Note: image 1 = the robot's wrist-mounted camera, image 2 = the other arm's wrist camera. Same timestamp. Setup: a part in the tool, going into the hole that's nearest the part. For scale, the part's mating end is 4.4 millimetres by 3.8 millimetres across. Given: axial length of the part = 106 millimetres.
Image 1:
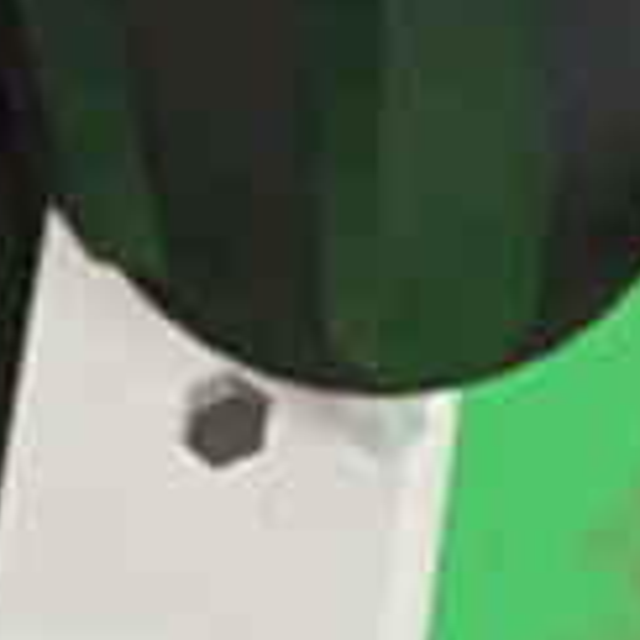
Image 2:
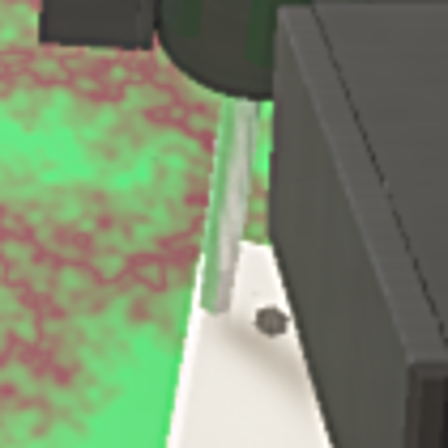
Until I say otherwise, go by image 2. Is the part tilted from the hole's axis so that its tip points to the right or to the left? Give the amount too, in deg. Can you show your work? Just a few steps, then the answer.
Tip at (214, 301)
50 mm back along its center line: (250, 41)
If it were straight, that would be at (257, 47)
The difference has a component of 8.3 px to the left
At about 9.4 px/mm, that's 8.3 / 9.4 = 0.9 mm
Its rear end leans asin(0.9 / 50) = 1° that way, so its tip points to the right
Final answer: right, 1°

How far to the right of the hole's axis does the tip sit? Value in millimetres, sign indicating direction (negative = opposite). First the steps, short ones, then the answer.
Tip at (214, 301), hole at (272, 321)
Gap along the axis ≈ 2.7 mm
Pushed straight in, it lands at (212, 314)
Its miss has a component of 60.3 px to the left
Scale that way ≈ 8.37 px/mm
Offset = 60.3 / 8.37 = 7.2 mm
Final answer: -7.2

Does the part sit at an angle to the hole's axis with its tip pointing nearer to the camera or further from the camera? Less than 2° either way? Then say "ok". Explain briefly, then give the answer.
If it were straight, the part would be seen about 33° from end-on
It's seen about 34° from end-on
Its rear end leans 34 - 33 = 1° further from the camera, so its tip points nearer to the camera
Final answer: ok

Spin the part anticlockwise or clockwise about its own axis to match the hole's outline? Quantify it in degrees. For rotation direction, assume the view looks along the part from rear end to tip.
clockwise, 8°

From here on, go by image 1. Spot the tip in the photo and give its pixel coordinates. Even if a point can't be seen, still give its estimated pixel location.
(383, 411)

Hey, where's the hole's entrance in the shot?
(223, 419)

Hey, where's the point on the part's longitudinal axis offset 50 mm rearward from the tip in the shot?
(384, 84)

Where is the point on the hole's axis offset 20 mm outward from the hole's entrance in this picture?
(197, 307)

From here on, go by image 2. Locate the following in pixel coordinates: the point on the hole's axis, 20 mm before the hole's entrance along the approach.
(290, 227)

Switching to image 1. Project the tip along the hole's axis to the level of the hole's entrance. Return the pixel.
(384, 425)

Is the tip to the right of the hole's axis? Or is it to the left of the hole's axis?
right

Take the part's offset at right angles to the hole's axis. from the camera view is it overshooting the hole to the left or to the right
to the right
